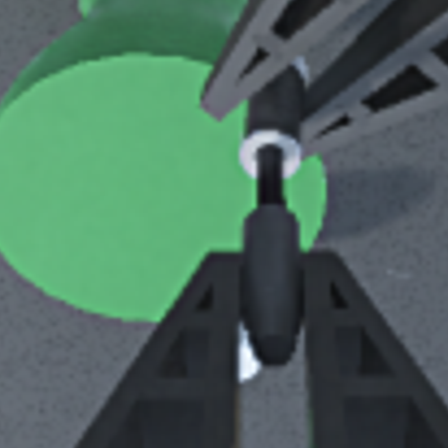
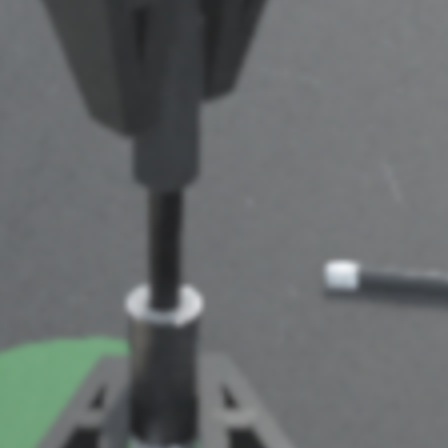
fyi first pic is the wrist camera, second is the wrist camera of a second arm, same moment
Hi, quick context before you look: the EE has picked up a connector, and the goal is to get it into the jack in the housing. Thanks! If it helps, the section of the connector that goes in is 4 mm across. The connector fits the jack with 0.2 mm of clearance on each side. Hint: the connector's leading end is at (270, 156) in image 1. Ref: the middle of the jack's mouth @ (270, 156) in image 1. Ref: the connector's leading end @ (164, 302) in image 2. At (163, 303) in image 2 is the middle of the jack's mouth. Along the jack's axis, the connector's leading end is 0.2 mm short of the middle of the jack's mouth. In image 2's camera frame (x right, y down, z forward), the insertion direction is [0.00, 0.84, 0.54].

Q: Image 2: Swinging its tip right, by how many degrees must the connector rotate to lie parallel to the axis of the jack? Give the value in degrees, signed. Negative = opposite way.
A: 0

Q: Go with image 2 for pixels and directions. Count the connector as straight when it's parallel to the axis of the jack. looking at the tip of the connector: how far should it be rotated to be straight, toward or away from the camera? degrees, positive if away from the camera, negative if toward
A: -6°

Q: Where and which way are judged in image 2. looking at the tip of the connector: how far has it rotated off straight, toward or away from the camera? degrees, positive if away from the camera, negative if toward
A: +6°

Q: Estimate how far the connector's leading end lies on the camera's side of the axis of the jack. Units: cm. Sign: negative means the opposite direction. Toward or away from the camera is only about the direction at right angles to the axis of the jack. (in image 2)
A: 0.01
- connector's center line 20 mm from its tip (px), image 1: (271, 237)
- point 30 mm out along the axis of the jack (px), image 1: (256, 299)
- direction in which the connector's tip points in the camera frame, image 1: [-0.01, -0.53, 0.85]
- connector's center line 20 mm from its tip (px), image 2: (165, 157)
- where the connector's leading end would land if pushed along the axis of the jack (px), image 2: (164, 303)
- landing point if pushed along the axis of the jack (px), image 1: (270, 155)
